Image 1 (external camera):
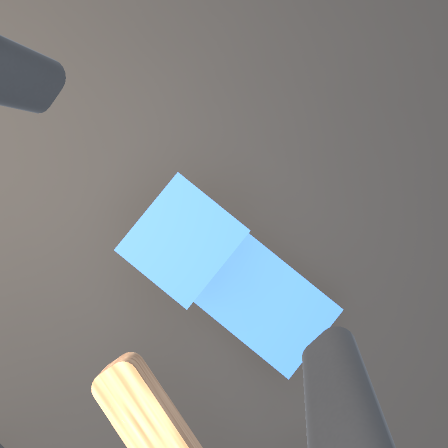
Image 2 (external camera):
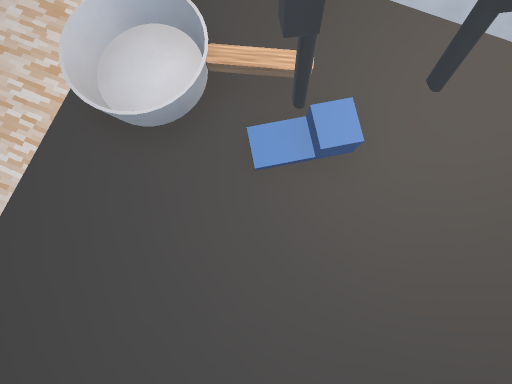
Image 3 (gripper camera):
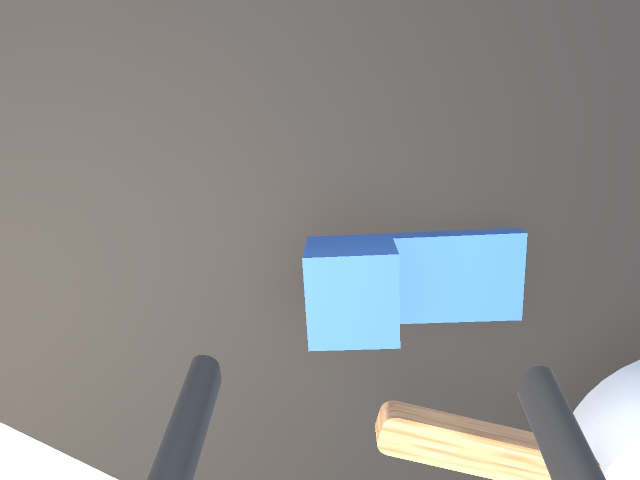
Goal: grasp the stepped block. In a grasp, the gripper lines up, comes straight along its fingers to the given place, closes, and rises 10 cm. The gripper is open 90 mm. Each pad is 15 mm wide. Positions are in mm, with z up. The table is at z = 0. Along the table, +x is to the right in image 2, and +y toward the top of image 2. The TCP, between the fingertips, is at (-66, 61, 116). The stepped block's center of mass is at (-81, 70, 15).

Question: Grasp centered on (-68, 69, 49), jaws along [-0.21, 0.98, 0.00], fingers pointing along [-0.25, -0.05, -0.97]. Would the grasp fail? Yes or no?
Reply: Yes
